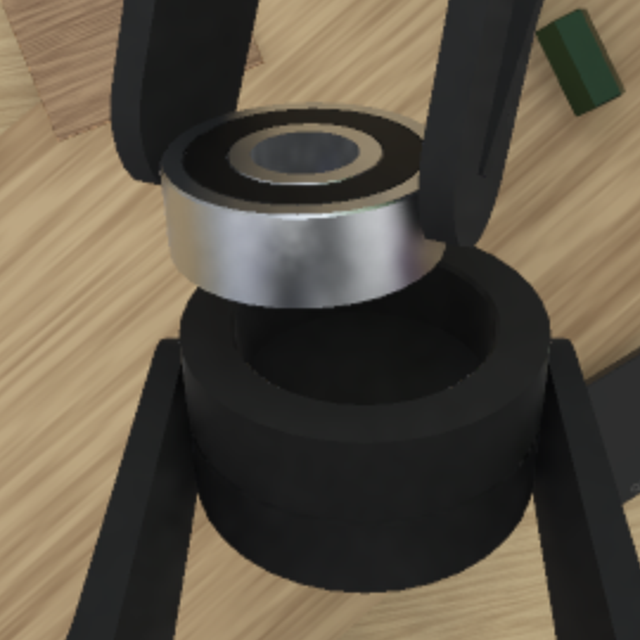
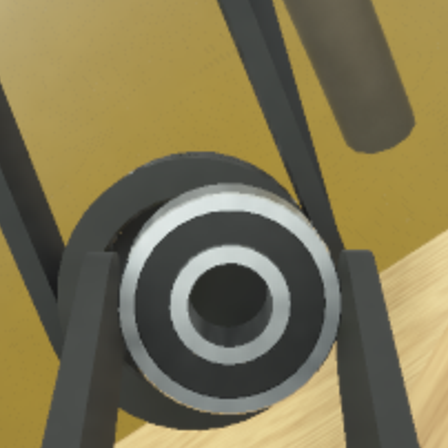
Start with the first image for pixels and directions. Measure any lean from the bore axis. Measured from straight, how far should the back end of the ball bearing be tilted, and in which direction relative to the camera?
3.0°, toward the camera
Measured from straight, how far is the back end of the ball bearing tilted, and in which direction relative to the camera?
3.0°, away from the camera
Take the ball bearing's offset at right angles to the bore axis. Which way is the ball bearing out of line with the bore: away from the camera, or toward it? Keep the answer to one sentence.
It is out of line toward the camera.
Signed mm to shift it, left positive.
-6.8 mm
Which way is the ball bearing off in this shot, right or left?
It's off to the left.
